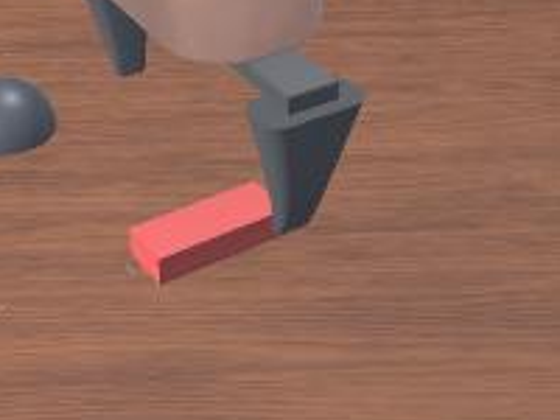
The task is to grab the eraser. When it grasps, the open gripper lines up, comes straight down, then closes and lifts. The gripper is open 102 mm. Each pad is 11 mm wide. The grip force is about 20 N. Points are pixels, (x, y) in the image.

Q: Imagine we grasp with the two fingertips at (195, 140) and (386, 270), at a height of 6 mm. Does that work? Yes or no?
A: No
